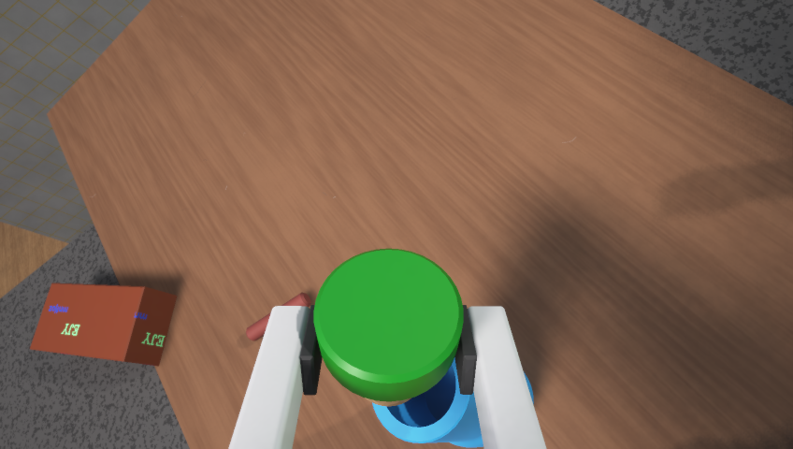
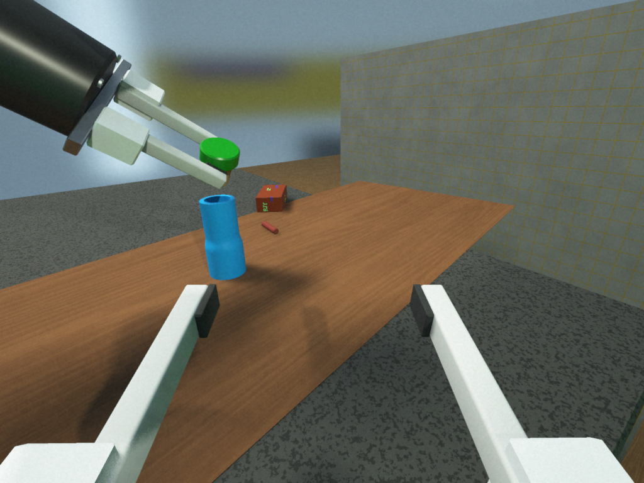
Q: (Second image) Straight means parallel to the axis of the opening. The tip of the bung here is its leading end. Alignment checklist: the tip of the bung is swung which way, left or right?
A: left

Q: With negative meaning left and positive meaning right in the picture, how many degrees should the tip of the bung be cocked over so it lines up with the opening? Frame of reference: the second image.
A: 10.9°

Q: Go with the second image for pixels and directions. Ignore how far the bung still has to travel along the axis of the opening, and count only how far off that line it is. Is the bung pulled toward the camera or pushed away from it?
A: pushed

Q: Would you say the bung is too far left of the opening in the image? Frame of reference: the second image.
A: No

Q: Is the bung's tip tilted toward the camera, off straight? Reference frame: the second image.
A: No.

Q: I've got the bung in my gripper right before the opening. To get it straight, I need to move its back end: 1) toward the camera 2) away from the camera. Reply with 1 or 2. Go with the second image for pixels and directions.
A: 2
